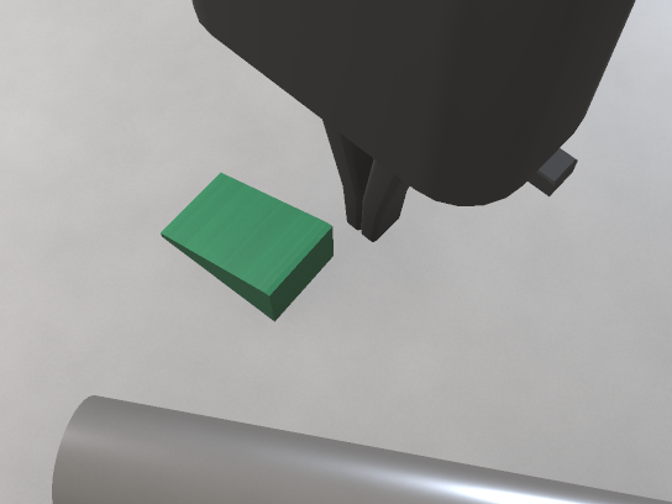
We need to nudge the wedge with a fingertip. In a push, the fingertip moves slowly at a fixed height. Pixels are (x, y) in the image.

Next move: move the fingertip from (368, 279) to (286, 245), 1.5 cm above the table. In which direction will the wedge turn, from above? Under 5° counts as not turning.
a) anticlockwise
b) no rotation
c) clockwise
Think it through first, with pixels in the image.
In the image, it goes mostly left.
The center of mass is at (259, 246). Projected to the push's height, it's at (256, 235).
The push's line passes through the center of mass.
Pushing left, through the center of mass, slides it with almost no turn.
Answer: b
